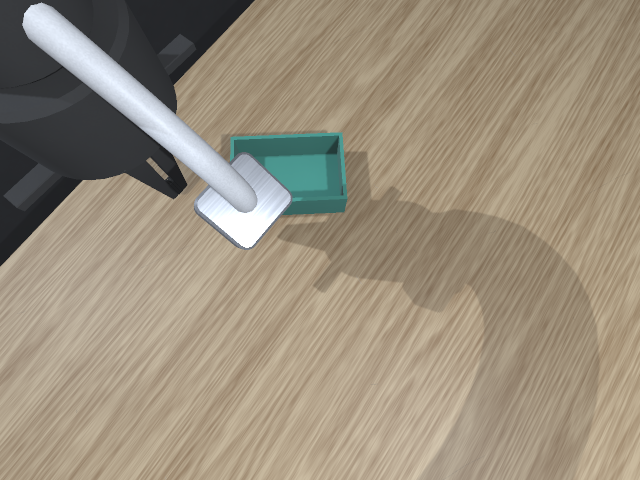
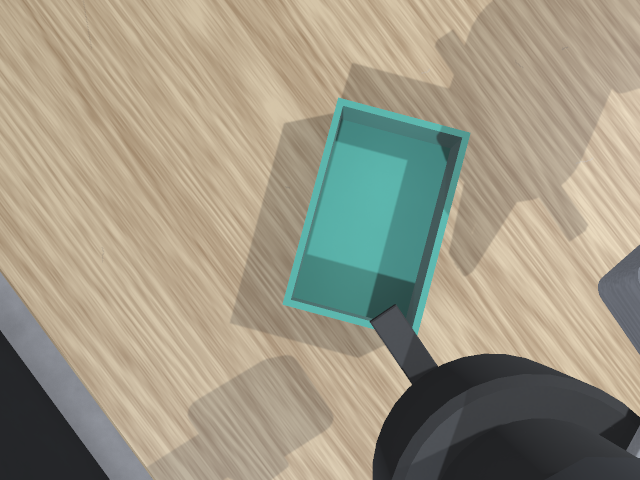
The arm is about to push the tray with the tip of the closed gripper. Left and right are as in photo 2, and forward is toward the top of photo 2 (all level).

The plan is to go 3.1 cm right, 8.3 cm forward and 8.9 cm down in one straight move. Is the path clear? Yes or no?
Yes
